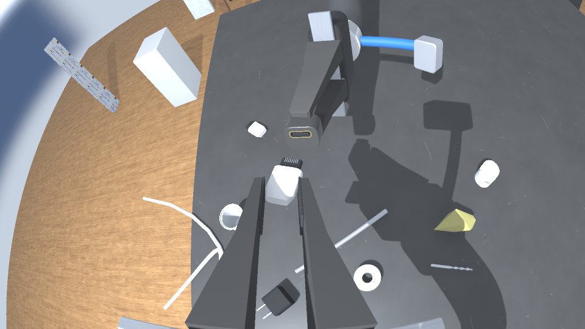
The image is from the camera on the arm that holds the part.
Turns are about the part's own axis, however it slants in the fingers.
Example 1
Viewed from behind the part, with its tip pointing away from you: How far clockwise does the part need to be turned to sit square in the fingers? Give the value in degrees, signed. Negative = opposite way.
11.3

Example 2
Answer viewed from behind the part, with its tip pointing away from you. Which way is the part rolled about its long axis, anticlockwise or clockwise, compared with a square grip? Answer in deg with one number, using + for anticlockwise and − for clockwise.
11.3
